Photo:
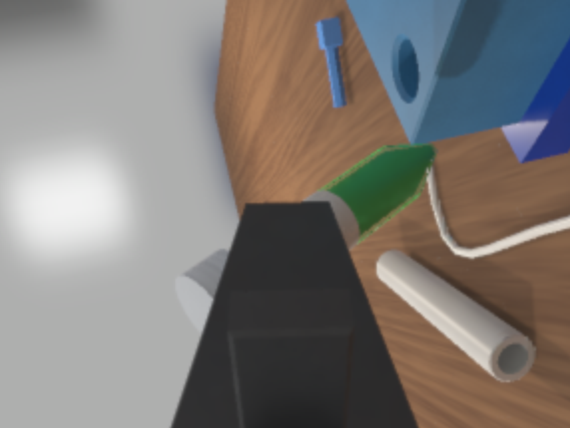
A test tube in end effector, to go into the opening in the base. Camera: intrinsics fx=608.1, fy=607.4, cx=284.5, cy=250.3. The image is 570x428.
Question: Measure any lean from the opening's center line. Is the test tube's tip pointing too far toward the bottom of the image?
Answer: No
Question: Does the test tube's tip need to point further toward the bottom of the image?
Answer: Yes
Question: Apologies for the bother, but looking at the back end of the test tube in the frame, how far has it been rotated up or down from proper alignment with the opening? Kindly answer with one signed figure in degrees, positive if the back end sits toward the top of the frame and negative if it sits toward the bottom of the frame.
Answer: -15°
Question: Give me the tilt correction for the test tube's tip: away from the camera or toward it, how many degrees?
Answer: Toward the camera, 25°
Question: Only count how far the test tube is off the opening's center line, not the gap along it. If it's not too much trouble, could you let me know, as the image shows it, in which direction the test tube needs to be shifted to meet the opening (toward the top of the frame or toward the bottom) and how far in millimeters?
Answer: Toward the top of the frame, 24 mm
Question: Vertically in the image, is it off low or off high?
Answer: Low
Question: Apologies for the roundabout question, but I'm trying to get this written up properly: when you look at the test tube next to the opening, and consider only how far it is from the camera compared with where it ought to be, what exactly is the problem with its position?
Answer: It's too close to the camera
